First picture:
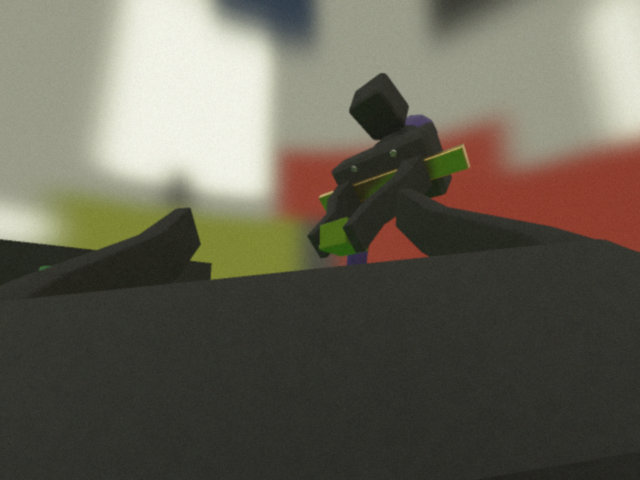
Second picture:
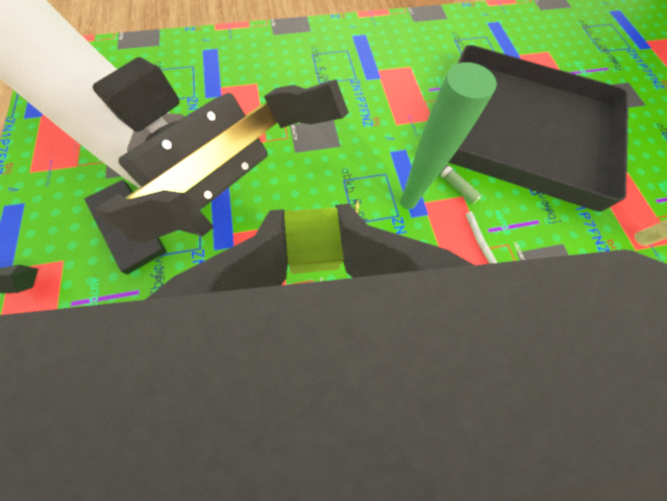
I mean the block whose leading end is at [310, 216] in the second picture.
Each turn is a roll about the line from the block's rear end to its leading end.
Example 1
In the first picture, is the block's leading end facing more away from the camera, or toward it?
Toward
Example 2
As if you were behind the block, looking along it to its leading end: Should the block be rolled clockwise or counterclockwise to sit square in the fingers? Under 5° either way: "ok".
ok
